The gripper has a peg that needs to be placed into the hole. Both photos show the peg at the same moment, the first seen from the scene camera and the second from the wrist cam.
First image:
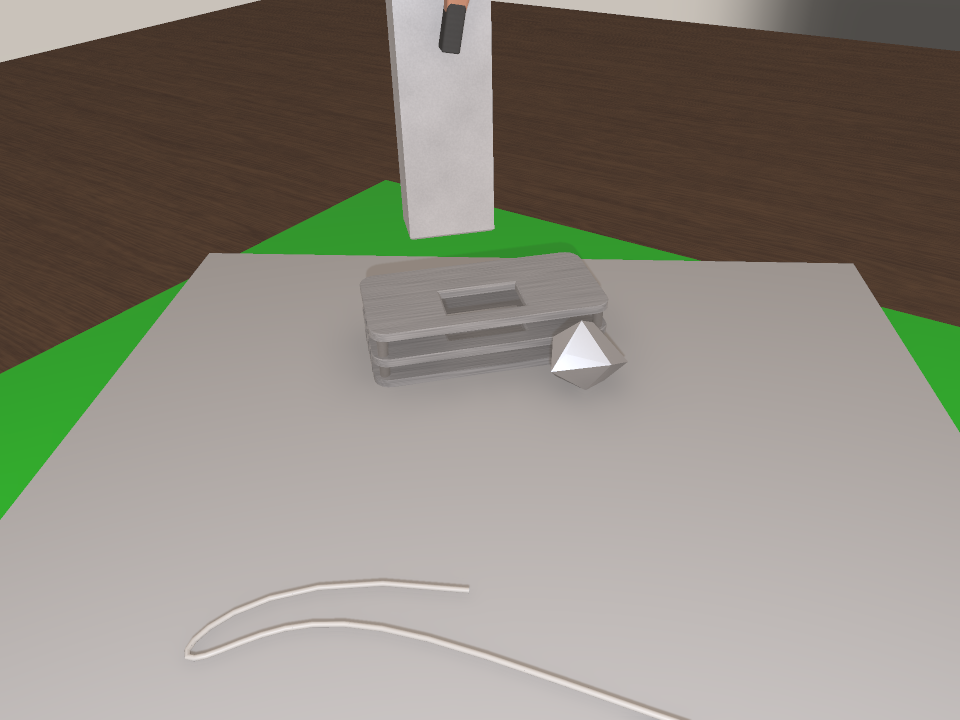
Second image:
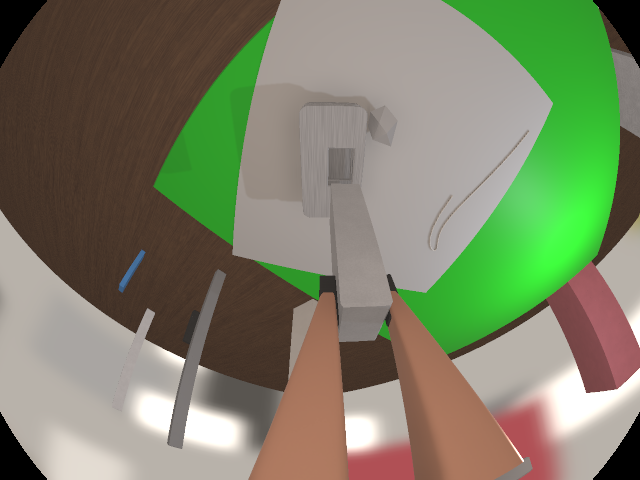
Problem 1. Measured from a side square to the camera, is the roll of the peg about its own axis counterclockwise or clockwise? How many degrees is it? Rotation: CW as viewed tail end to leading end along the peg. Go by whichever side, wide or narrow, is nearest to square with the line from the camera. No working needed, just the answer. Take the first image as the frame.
9.3 deg counterclockwise
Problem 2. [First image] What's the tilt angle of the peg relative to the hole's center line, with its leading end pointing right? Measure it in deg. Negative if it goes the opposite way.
0.0
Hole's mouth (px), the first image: (482, 297)
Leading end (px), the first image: (448, 225)
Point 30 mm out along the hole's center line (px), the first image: (480, 242)
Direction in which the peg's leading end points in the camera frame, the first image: [0.03, 0.83, 0.56]
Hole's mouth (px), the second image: (340, 168)
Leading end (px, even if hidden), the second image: (343, 203)
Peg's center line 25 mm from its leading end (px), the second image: (346, 221)
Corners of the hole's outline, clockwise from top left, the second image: (328, 148), (354, 149), (351, 186), (328, 186)
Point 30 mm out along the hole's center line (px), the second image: (343, 181)
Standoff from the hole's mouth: 40.6 mm
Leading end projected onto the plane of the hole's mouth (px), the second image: (340, 182)
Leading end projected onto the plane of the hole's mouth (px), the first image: (451, 302)
